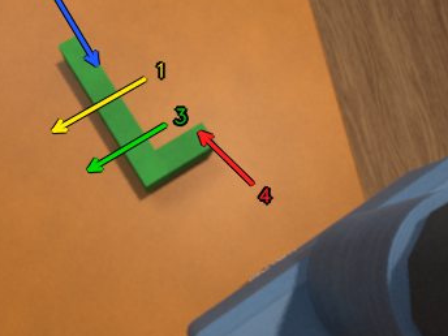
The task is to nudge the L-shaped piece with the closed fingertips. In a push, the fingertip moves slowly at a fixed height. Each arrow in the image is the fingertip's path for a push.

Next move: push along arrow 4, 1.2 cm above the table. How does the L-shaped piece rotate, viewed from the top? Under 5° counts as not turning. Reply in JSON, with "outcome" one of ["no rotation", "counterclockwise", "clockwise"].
{"outcome": "counterclockwise"}
